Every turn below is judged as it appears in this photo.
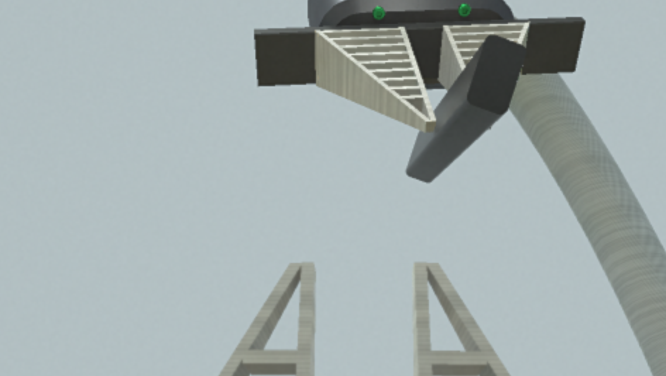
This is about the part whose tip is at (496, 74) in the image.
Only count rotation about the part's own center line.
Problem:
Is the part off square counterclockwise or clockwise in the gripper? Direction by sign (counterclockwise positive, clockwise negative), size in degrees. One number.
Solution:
-23
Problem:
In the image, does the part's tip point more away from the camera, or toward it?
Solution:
toward
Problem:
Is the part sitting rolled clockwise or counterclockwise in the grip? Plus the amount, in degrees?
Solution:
clockwise, 23°
